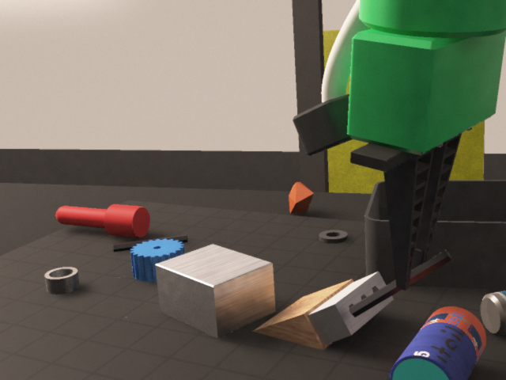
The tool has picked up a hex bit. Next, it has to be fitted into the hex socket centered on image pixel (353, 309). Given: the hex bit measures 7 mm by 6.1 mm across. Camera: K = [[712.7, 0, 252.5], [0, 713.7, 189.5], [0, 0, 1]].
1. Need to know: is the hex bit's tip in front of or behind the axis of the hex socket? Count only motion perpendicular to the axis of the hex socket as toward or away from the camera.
In front
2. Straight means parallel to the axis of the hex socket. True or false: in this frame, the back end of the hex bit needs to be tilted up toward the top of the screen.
False
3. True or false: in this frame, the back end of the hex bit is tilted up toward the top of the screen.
True
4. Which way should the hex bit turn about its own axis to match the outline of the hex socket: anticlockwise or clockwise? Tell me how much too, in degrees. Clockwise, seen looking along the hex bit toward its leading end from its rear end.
Unclear from this view: somewhere between 22 degrees clockwise and 11 degrees anticlockwise. I'd look again from closer, or from another side.
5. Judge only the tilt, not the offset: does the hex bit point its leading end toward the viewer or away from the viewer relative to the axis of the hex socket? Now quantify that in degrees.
Toward, 20 degrees
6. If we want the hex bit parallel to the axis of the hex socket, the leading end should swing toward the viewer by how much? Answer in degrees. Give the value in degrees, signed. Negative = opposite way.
-20
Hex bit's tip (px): (352, 312)
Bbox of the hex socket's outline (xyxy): [349, 303, 357, 315]
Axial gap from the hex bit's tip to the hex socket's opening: 4 mm
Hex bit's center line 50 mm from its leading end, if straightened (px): (422, 284)
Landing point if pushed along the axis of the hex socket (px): (347, 314)
